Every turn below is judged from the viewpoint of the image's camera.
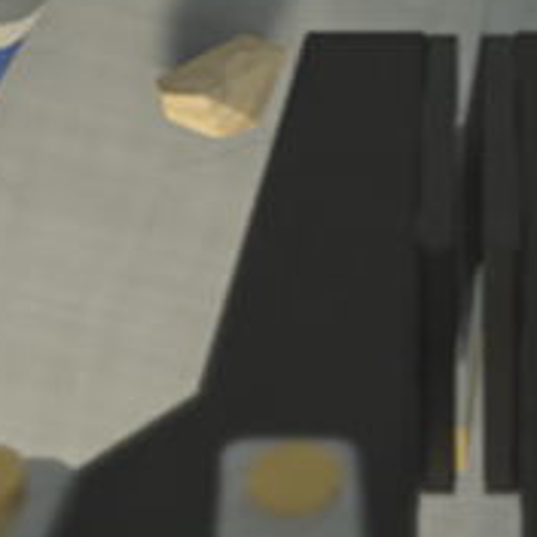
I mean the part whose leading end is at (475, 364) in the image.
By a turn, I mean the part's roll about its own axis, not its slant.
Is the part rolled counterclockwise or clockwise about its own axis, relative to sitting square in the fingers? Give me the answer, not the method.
clockwise
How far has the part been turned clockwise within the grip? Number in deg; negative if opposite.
5
